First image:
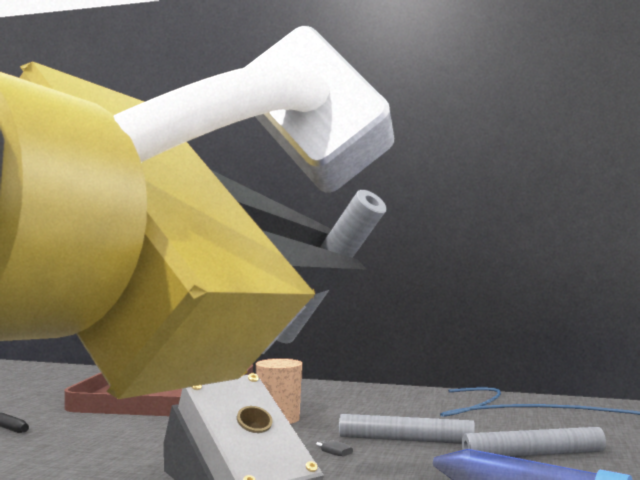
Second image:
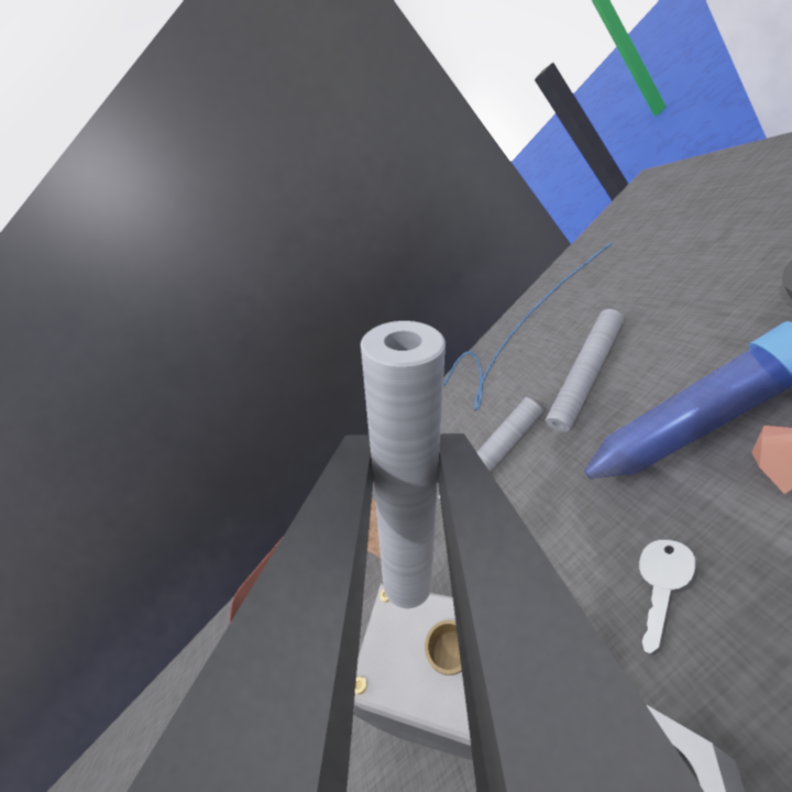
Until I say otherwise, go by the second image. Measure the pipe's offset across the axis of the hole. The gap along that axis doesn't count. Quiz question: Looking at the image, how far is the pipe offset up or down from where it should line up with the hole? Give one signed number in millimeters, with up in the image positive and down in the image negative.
+1.1 mm
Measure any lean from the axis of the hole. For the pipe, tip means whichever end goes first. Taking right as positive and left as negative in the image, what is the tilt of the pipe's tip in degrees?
-16°
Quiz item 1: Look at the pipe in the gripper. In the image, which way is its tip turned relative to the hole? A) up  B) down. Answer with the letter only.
B
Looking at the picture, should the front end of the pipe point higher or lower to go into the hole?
higher
